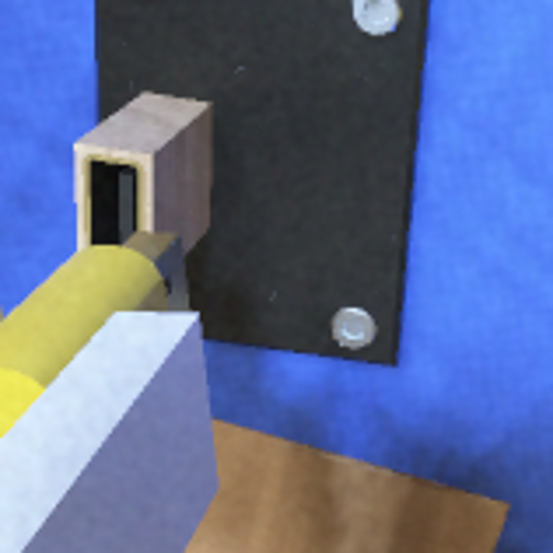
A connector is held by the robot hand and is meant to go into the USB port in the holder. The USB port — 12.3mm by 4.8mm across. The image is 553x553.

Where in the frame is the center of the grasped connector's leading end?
(165, 289)
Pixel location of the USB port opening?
(114, 219)
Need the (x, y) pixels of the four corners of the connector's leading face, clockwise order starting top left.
(134, 230), (181, 232), (195, 345), (149, 343)
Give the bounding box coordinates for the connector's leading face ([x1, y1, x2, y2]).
[134, 230, 195, 345]
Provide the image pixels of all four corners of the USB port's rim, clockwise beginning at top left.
(89, 158), (138, 166), (139, 278), (92, 271)
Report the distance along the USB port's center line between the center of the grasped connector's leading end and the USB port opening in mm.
9.1 mm
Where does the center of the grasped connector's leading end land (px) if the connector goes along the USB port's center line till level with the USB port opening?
(192, 256)
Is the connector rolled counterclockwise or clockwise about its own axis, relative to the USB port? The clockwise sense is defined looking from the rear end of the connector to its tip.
counterclockwise
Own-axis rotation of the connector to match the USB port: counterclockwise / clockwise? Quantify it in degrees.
clockwise, 7°
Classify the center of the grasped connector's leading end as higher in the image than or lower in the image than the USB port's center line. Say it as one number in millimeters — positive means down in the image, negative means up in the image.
4.1
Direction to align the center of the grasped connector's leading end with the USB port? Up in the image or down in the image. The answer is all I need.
up
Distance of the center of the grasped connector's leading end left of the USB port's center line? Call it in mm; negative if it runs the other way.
-7.4
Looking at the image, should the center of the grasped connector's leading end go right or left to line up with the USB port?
left
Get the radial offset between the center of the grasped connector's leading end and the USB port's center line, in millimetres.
8.4 mm
